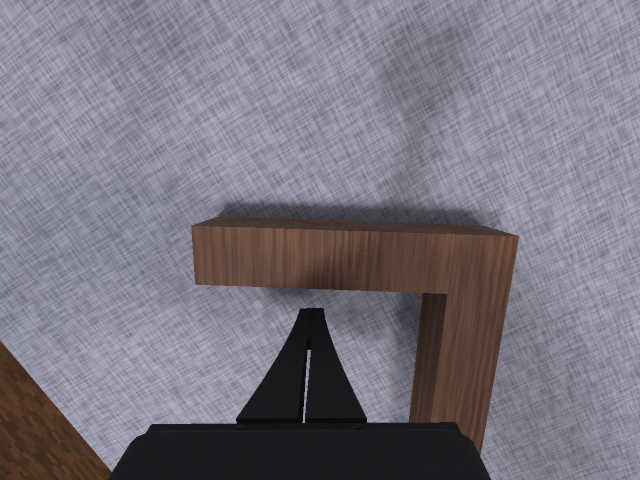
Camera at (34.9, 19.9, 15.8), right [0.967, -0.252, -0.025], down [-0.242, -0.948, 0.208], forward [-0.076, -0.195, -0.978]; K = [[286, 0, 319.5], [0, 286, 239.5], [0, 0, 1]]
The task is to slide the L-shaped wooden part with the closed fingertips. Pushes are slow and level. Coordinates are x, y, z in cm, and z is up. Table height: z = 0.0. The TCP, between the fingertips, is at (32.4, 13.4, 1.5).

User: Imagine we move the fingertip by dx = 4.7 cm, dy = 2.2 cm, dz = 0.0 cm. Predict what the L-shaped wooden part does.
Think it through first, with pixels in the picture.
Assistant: The push goes from (312, 311) to (389, 252).
In the picture, it goes mostly right.
The center of mass is at (395, 311).
The push's line passes above the center of mass.
Pushing right, above the center of mass, turns it clockwise.
Answer: It slides, and turns clockwise by about 15° (seen from above).

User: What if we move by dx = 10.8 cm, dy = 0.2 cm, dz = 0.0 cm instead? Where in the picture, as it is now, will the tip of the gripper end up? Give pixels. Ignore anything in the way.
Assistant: (515, 261)
